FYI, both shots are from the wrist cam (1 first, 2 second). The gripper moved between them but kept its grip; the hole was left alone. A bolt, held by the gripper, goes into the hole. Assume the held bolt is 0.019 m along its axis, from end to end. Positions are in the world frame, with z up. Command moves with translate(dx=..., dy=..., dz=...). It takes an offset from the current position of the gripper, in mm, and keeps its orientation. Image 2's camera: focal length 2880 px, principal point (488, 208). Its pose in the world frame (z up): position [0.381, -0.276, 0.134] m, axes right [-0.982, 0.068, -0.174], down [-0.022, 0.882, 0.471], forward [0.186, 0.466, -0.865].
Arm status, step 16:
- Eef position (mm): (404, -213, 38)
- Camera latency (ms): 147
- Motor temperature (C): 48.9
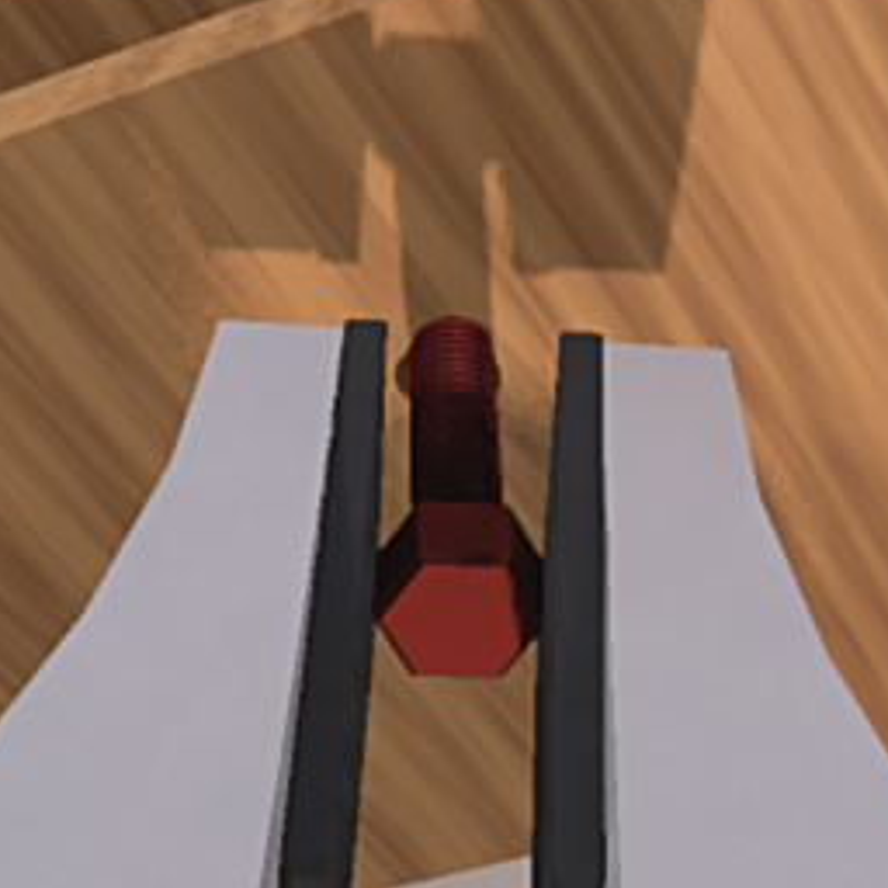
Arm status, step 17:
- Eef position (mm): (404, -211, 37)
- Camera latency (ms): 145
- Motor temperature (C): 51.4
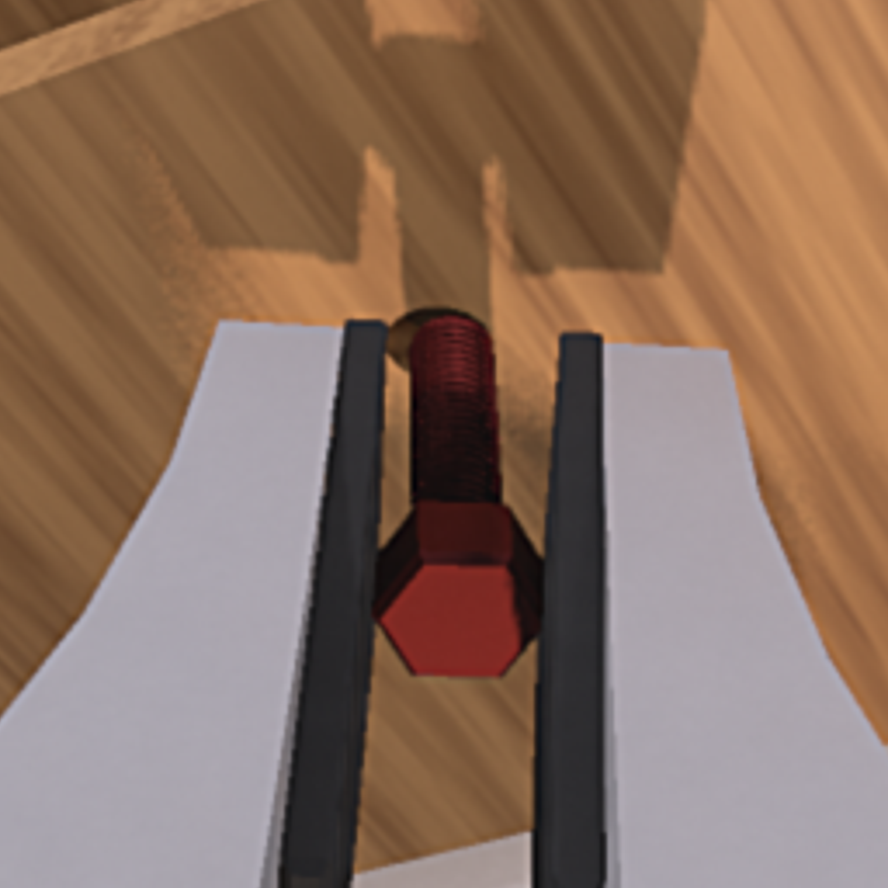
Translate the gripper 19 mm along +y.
translate(dx=0, dy=19, dz=0)
